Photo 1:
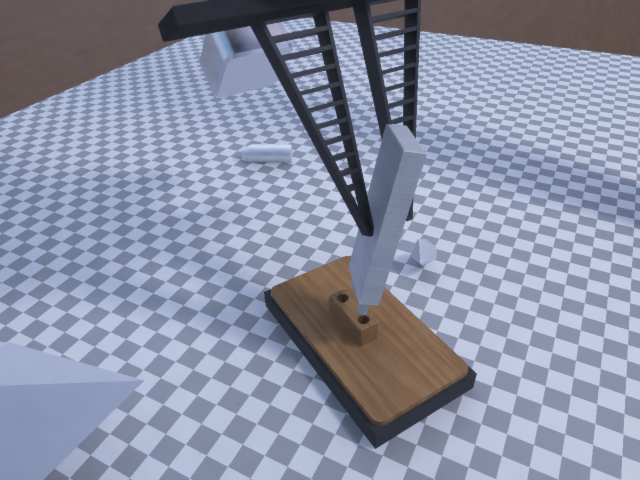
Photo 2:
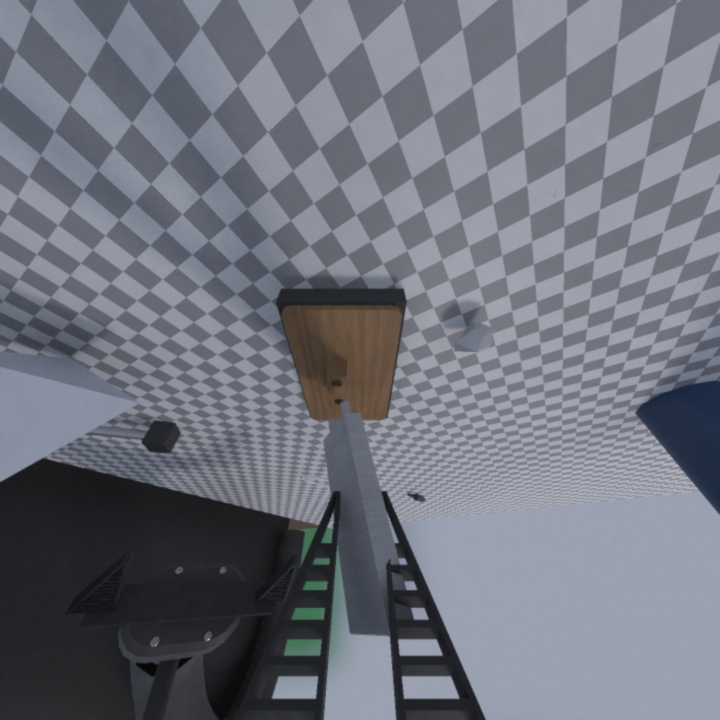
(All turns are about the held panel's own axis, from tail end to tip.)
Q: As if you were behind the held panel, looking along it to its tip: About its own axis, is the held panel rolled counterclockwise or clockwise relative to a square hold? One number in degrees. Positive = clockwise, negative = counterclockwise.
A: 26
